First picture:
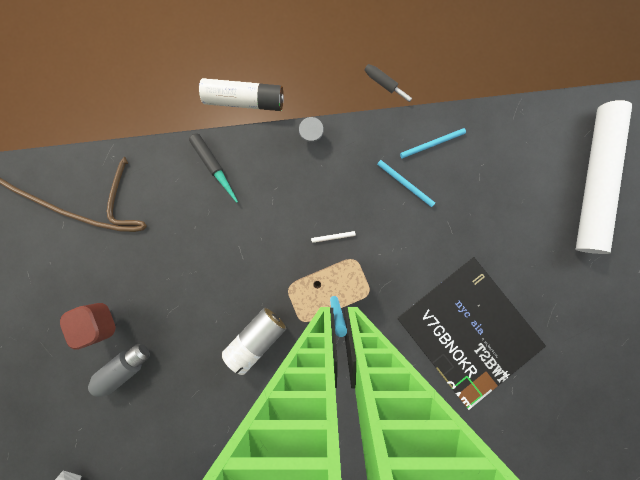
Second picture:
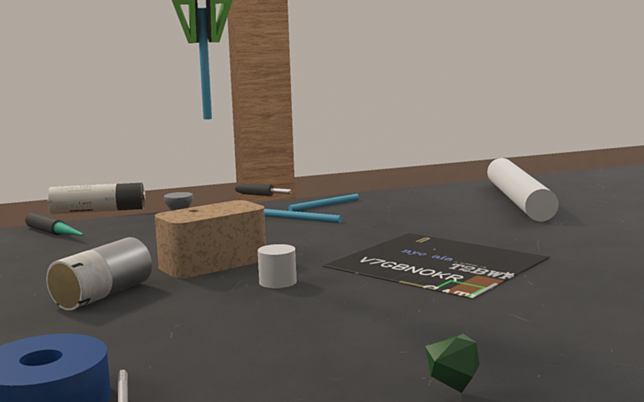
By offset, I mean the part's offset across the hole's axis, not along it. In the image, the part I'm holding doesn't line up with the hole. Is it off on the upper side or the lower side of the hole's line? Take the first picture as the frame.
lower

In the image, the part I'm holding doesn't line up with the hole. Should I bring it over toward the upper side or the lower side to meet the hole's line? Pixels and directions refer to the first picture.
upper

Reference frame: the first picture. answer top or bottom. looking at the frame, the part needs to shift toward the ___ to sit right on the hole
top

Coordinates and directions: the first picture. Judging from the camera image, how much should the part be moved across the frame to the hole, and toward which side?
10.7 mm toward the left

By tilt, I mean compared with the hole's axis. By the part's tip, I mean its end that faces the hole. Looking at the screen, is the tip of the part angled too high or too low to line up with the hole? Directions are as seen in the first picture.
Too high

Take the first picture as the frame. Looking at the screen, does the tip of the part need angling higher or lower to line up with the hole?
Lower
